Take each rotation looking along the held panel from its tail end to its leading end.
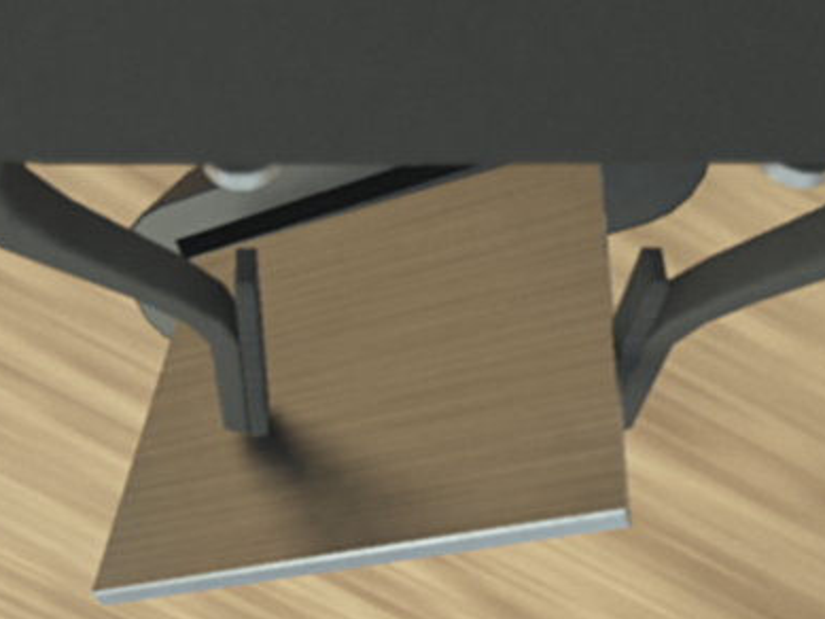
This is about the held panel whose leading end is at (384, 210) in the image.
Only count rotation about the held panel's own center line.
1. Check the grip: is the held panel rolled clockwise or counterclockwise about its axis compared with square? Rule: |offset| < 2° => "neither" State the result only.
counterclockwise
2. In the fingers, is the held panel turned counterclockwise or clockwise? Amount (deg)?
24° counterclockwise
